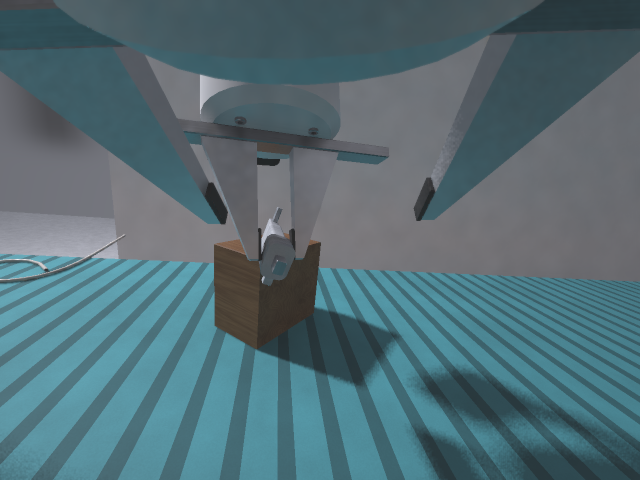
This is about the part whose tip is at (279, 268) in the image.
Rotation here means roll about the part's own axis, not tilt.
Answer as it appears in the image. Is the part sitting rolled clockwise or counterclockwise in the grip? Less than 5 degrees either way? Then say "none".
Clockwise
